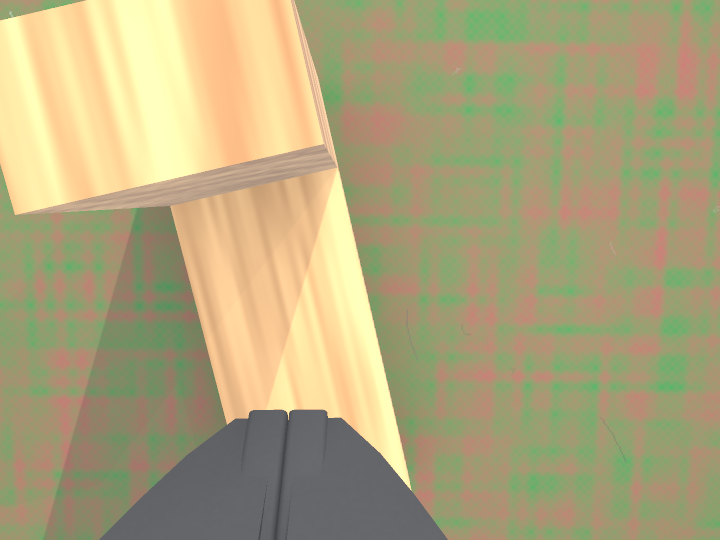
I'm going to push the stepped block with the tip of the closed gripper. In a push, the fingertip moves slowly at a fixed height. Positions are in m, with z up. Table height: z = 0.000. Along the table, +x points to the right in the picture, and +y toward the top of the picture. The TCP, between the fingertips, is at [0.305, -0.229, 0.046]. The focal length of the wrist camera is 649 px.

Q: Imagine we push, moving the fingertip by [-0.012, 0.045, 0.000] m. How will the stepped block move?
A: It slides along with almost no turn.

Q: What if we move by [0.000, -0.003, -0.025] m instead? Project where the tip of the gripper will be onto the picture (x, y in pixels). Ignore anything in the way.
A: [303, 406]

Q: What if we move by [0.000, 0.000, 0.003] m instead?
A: [289, 451]
